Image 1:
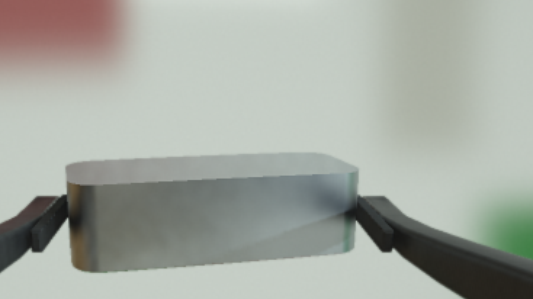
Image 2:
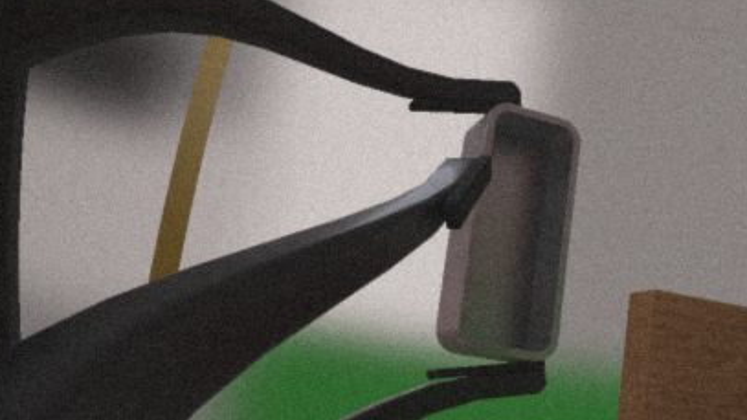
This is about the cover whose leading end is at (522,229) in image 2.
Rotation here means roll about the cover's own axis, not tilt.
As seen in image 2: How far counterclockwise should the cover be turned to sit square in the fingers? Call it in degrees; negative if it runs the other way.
13

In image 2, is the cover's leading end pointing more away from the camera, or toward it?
toward

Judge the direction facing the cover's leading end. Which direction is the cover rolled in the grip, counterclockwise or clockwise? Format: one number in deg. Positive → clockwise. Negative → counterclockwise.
13

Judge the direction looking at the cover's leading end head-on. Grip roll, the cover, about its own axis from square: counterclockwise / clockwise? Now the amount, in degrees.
clockwise, 13°

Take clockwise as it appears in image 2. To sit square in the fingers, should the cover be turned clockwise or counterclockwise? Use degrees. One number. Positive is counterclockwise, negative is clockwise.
13
